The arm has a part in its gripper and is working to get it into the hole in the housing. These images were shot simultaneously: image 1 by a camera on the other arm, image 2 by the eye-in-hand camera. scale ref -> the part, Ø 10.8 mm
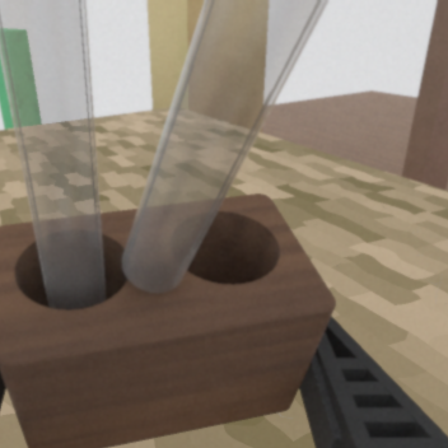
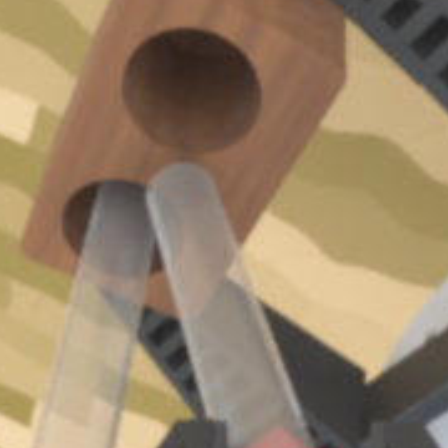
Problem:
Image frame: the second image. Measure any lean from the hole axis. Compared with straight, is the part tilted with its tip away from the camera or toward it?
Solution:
It's tilted with its tip away from the camera.
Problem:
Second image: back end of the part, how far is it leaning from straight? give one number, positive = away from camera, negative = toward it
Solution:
-6°
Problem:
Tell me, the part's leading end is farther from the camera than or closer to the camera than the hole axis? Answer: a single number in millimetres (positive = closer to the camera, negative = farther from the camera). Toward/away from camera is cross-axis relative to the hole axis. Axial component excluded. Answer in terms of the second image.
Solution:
-15.8
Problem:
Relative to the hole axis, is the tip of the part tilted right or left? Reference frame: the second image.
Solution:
Left
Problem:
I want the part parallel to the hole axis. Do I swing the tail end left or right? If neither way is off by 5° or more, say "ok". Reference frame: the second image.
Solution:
Left
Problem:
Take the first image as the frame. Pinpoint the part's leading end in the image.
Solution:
(153, 265)
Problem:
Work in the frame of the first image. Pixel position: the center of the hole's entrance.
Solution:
(224, 245)
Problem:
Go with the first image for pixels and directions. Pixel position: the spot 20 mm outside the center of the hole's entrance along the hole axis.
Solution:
(241, 149)
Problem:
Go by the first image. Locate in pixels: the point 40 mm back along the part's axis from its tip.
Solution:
(242, 53)
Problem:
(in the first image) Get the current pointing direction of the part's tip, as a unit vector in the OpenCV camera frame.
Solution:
[-0.23, 0.49, 0.84]
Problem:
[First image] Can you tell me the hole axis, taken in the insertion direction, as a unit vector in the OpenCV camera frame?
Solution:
[-0.02, 0.67, 0.75]
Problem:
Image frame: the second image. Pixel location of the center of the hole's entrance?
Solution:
(191, 94)
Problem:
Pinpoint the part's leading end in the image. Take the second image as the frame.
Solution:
(181, 193)
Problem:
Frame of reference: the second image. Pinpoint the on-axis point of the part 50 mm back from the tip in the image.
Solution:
(254, 417)
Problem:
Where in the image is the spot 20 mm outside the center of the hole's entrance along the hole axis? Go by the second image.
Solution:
(177, 174)
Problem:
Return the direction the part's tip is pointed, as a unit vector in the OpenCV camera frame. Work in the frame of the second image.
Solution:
[-0.24, -0.70, 0.67]
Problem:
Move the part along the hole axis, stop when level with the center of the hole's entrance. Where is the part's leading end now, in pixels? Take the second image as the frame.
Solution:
(182, 184)
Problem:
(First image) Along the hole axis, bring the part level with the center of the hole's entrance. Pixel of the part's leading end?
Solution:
(152, 275)
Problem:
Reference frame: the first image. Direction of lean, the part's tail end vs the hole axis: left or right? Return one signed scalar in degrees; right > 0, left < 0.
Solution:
13
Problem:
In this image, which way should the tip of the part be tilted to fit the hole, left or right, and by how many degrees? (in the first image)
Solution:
Right, 13 degrees
